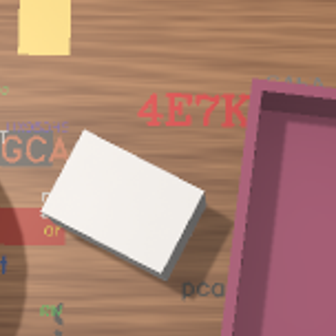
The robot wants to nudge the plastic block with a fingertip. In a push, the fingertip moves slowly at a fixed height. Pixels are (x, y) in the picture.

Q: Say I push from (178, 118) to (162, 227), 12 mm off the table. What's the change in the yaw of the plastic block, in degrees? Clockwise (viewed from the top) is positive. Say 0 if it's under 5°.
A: 36
